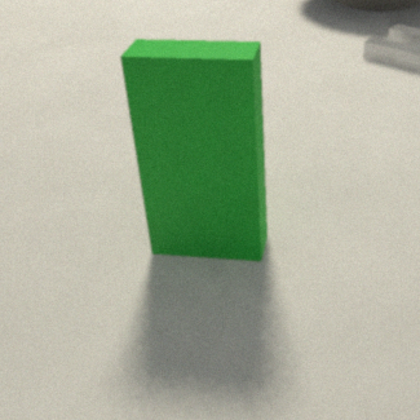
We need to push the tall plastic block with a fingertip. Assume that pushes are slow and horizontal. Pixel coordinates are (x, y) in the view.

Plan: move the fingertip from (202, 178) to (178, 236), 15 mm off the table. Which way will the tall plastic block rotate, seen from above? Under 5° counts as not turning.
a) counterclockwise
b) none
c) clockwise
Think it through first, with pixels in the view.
In the view, it goes mostly down.
The center of mass is at (202, 156). Projected to the push's height, it's at (207, 214).
The push's line passes left of the center of mass.
Pushing down, left of the center of mass, turns it counterclockwise.
Answer: a
